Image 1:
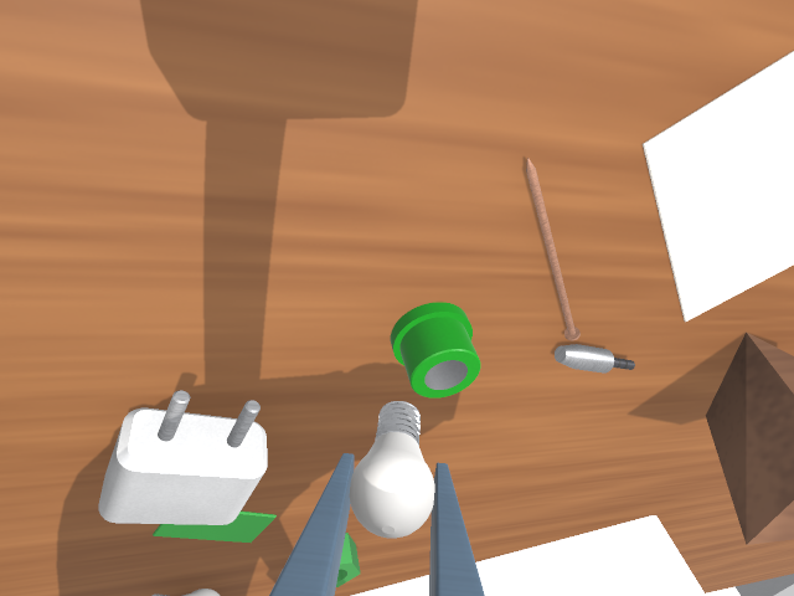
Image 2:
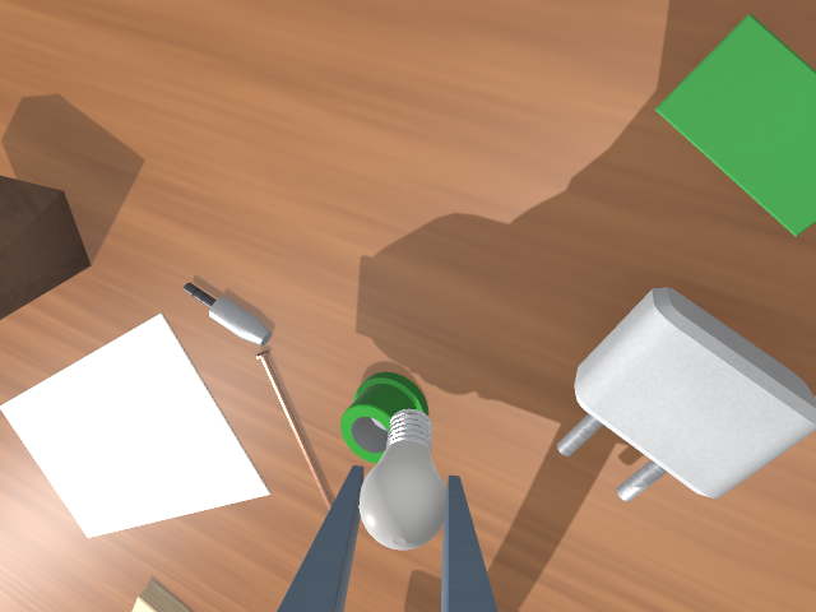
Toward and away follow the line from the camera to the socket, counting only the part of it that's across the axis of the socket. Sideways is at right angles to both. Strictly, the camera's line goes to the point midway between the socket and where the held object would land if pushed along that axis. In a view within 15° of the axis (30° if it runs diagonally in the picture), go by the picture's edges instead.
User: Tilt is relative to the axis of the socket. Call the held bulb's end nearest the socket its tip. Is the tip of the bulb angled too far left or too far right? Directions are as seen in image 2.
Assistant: Too far left
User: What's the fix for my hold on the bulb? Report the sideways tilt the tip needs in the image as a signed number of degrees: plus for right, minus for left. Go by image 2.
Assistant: 20°
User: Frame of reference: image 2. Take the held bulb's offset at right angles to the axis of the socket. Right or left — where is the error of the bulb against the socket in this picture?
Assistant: Right
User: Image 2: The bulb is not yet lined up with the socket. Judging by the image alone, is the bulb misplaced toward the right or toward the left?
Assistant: Toward the right
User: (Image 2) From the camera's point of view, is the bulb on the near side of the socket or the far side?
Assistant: The near side.
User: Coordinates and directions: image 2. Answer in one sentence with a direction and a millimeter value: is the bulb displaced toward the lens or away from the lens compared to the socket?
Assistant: It is displaced 15.5 mm toward the lens.
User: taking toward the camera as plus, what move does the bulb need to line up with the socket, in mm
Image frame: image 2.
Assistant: -15.5 mm
